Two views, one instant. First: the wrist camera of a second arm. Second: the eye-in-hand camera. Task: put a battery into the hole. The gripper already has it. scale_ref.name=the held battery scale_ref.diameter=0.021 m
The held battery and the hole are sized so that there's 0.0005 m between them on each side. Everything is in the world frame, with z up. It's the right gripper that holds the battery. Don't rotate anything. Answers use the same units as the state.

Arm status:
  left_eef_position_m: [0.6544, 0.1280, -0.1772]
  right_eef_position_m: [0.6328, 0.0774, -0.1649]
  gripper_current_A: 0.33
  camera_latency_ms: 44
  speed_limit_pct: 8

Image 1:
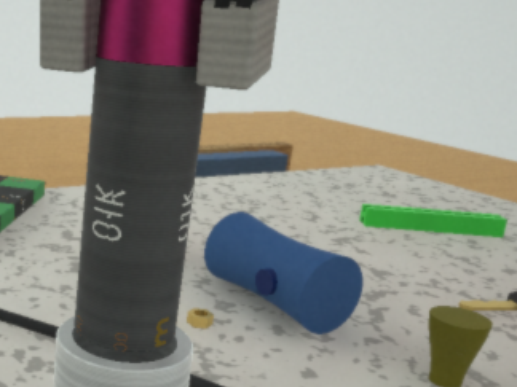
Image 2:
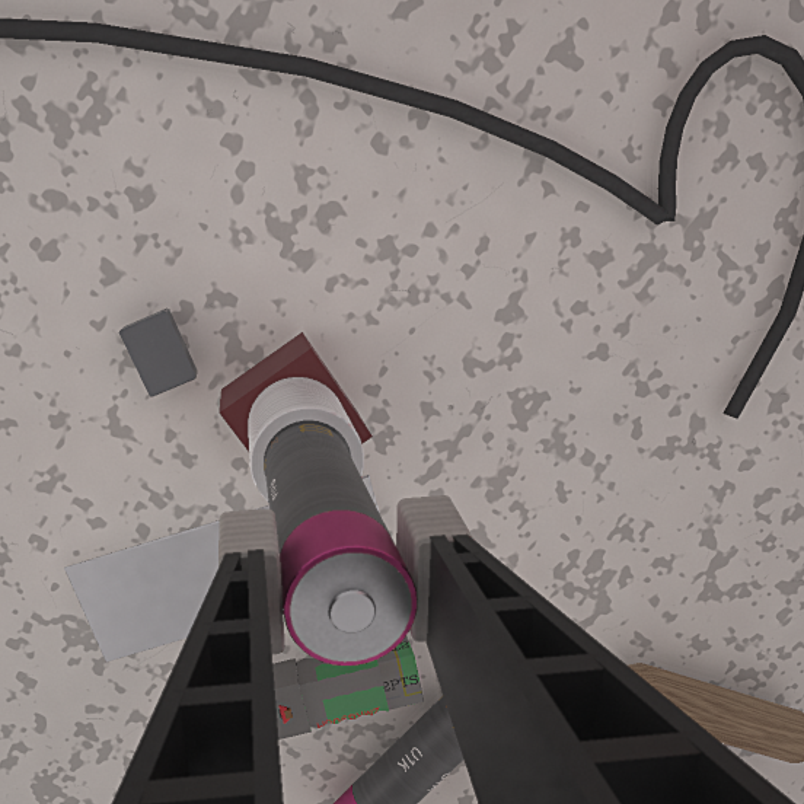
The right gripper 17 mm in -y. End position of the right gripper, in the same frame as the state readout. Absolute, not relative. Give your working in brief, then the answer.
Now at [0.6328, 0.0774, -0.1649]
Move by [0.0000, -0.0170, 0.0000]
x: 0.6328 + 0.0000 = 0.6328
y: 0.0774 - 0.0170 = 0.0604
z: -0.1649 + 0.0000 = -0.1649
Answer: [0.6328, 0.0604, -0.1649]
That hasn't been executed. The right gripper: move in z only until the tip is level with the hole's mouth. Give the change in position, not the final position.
[0.0000, 0.0000, -0.0016]
